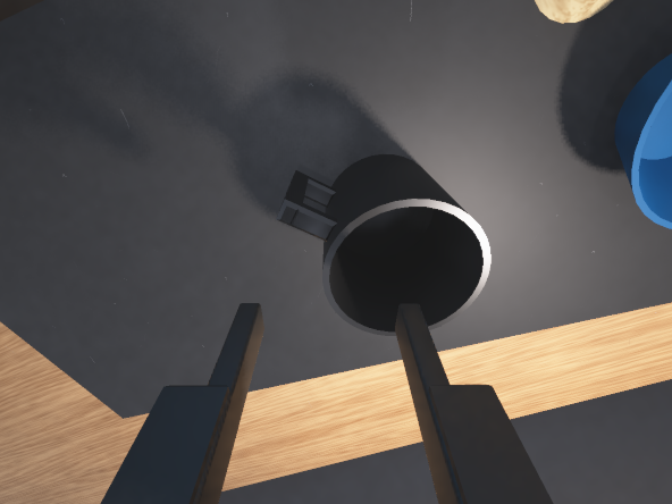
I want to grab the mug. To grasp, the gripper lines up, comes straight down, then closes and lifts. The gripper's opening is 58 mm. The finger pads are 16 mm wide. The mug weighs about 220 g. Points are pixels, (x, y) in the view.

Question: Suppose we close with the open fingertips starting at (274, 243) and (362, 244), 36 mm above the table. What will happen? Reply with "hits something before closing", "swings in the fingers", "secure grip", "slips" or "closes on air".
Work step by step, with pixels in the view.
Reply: Way in: clear.
The fingers overlap it by 49 mm from their tips.
Width at the pads: 4 mm
Once gripped, the pads press on it head-on.
Weight: about 220 g
Center of mass: (381, 229), 35 mm horizontally from the middle of where it's gripped
The pads can hold that.
Answer: secure grip
